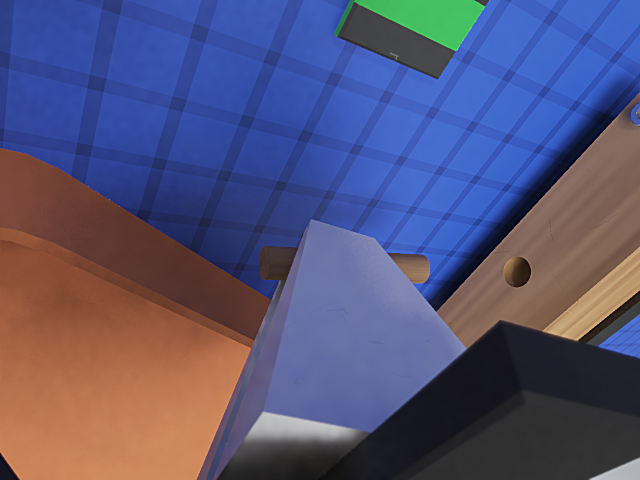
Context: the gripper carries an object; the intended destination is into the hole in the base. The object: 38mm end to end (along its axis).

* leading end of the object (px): (420, 268)
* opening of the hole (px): (516, 271)
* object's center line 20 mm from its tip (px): (346, 265)
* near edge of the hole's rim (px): (530, 273)
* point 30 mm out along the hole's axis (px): (443, 262)
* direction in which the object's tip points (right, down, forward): [0.90, 0.06, 0.44]
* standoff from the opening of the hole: 40.3 mm
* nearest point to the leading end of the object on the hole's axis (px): (413, 258)
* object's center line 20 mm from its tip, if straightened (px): (352, 260)
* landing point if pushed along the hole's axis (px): (524, 281)

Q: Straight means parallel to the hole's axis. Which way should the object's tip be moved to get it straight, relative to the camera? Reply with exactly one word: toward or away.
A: away

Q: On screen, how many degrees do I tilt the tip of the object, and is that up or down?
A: 4°, down

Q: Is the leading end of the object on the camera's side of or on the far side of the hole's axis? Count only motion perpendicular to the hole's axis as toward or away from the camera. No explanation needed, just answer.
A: camera's side

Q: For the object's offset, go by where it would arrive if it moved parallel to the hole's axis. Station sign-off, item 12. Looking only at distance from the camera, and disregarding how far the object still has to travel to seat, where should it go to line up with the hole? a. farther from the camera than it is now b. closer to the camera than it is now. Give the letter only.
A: a
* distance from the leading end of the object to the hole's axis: 3.5 mm
